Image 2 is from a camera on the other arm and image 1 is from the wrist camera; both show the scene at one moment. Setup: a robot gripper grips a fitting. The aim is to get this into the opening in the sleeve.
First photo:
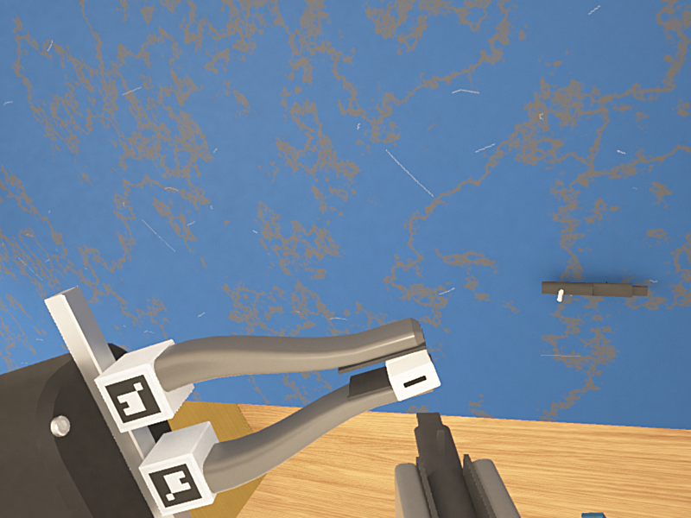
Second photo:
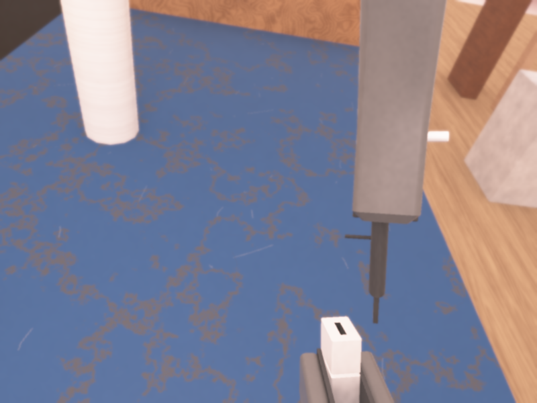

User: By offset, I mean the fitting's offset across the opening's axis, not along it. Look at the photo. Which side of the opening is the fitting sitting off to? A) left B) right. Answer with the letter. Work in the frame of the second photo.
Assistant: B
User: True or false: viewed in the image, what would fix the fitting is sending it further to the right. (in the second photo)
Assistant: False
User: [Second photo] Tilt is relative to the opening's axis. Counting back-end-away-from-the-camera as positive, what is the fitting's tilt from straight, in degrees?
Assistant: -2 degrees
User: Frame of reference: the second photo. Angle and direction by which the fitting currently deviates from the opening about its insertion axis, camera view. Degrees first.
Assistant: 20° clockwise
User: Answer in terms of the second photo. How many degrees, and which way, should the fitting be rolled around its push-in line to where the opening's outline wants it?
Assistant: 20° counterclockwise.
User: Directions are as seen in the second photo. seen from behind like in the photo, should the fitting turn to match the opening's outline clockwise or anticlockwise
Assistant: anticlockwise
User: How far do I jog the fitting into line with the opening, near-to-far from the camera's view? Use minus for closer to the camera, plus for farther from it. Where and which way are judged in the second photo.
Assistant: -2.5 mm
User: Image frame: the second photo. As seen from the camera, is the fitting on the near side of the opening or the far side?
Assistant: far
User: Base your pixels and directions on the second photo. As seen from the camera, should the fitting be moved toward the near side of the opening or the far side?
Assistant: near
